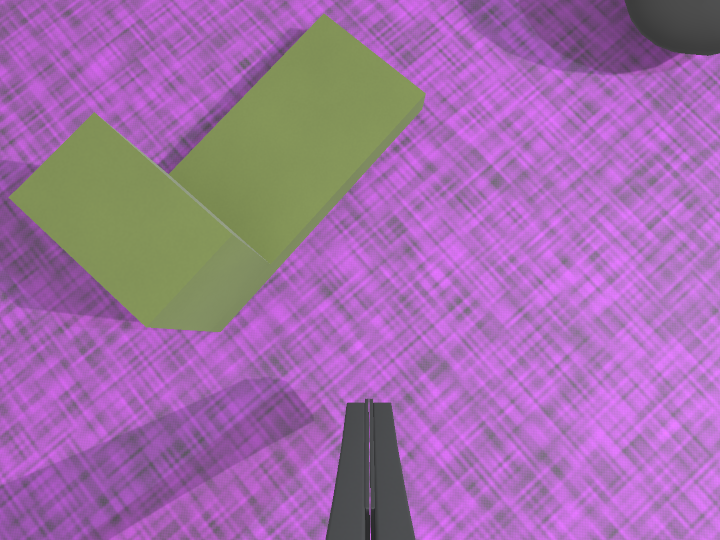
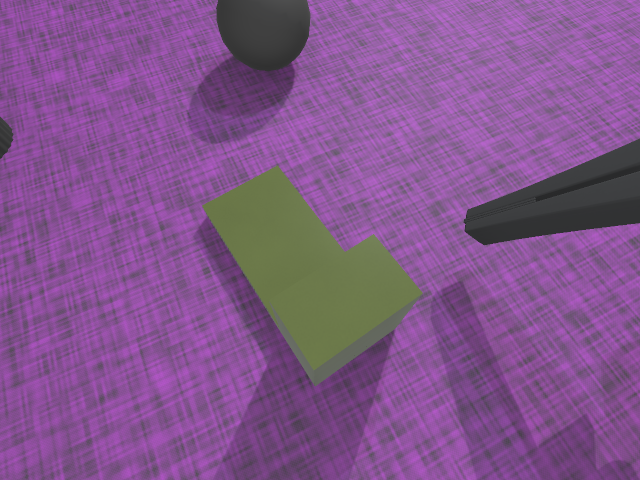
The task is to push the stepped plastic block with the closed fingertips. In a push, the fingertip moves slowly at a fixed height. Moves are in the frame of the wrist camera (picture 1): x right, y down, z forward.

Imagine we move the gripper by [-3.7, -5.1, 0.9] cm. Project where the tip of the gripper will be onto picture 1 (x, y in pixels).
[249, 243]

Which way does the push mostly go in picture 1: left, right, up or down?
up

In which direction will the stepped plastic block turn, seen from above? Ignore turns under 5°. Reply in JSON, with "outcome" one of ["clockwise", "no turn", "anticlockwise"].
{"outcome": "no turn"}
